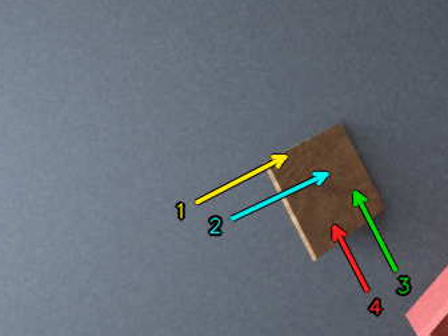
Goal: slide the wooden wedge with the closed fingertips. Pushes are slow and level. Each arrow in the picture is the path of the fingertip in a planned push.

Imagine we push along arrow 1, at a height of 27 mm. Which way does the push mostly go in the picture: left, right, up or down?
right

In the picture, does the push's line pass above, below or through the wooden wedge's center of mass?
Above it

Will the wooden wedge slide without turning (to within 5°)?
No.
